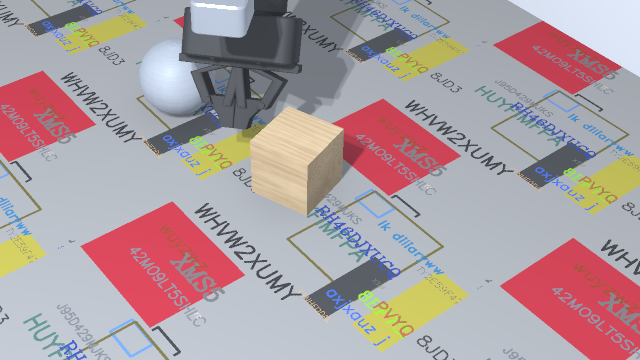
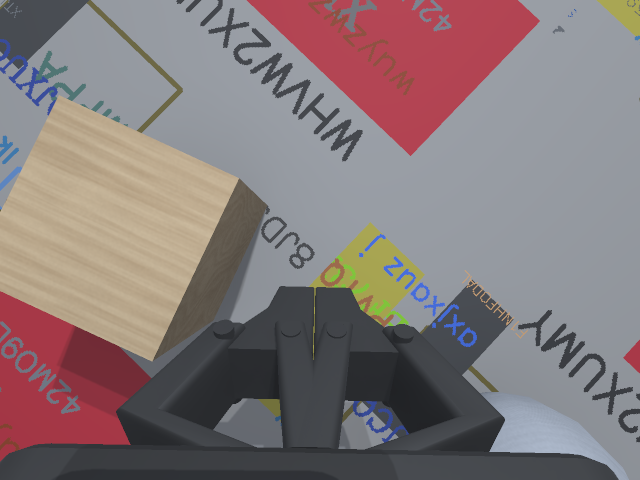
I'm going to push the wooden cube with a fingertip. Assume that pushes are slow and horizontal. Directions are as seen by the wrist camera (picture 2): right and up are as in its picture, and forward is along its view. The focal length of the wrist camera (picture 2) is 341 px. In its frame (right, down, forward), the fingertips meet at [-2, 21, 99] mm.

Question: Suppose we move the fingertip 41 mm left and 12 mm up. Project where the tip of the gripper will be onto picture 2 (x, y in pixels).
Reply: [171, 270]

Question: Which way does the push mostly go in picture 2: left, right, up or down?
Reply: left

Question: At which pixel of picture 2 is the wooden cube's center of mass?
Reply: [153, 232]

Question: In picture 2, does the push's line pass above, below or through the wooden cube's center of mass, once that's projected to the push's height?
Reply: Below it

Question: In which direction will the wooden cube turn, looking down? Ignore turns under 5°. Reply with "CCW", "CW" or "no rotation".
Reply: CW
